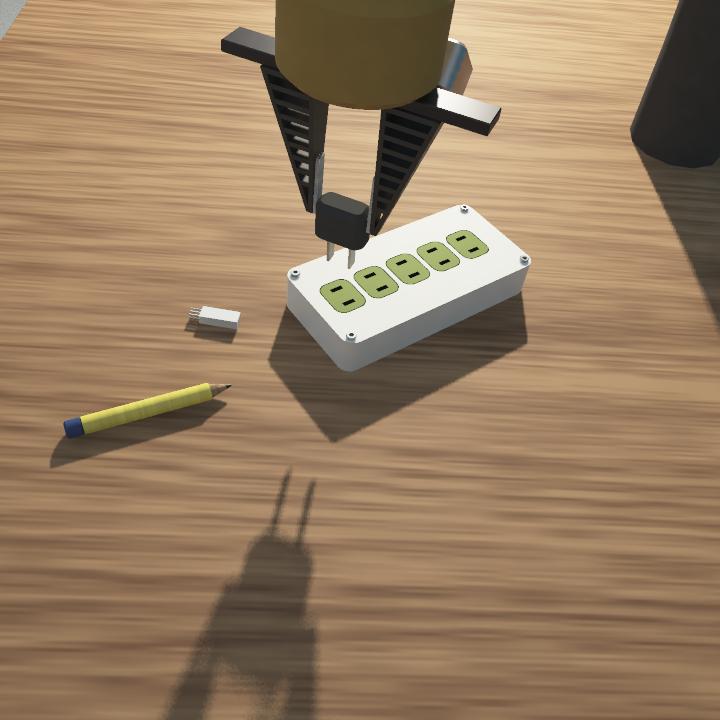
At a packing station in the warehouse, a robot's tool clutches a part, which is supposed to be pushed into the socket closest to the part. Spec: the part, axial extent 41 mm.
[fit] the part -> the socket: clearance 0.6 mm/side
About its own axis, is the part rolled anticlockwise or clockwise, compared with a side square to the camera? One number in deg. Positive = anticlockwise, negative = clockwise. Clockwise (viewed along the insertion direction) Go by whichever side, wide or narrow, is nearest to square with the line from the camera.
-23
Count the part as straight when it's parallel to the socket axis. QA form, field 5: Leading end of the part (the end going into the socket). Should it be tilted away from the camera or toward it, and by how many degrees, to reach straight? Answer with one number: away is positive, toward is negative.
-3°
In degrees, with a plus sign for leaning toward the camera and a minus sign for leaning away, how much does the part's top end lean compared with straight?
+3°
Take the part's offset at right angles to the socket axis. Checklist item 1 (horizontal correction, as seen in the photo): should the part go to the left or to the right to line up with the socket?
Right
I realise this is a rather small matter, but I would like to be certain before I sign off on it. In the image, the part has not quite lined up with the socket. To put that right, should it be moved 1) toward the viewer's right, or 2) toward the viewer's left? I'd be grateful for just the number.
1
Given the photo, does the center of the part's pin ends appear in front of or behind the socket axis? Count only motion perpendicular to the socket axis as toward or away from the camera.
in front
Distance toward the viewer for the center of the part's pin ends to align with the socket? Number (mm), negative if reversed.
-3
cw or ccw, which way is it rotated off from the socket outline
ccw
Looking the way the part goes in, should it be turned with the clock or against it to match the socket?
With it
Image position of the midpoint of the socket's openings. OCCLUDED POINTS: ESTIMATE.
[342, 295]
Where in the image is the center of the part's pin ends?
[340, 262]
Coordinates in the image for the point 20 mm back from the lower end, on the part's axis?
[342, 234]
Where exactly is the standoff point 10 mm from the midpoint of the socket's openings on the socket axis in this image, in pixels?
[343, 282]
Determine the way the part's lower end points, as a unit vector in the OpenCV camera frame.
[-0.07, 0.62, 0.78]
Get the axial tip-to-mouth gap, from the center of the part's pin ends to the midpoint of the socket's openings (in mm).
28 mm
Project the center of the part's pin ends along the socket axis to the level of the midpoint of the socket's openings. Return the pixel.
[337, 298]
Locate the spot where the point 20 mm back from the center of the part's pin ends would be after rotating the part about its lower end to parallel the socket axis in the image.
[343, 233]
